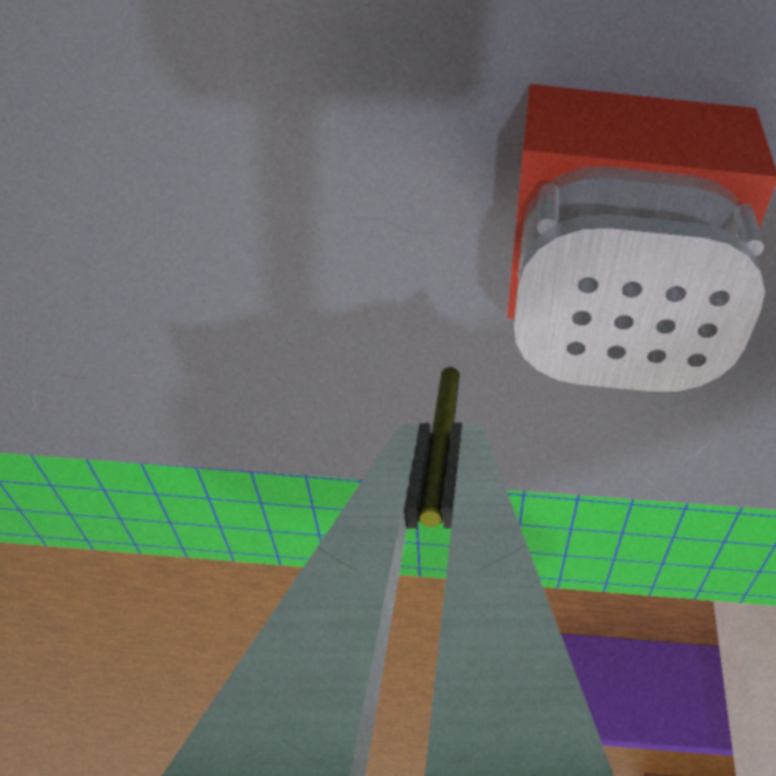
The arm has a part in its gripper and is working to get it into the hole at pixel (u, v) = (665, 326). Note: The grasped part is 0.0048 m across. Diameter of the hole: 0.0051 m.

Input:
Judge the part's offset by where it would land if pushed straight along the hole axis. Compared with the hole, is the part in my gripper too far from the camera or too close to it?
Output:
It's too far from the camera.
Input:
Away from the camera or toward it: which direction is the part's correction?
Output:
Toward the camera.
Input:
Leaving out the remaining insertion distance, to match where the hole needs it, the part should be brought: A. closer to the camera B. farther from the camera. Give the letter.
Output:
A
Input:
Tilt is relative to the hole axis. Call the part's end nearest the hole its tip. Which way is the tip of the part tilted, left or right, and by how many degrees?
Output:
Left, 4 degrees
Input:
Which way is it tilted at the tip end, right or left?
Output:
left
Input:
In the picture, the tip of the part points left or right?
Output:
left
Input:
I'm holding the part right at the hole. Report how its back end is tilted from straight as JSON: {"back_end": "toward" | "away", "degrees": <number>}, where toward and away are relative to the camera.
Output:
{"back_end": "toward", "degrees": 16}
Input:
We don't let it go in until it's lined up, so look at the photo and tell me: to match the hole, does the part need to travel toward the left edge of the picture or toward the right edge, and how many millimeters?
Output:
Toward the right edge, 54 mm
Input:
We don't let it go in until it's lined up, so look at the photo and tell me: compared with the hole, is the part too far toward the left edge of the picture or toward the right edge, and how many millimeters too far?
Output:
Toward the left edge, 54 mm
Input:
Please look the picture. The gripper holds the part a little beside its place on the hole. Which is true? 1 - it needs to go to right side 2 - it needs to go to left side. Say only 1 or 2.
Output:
1
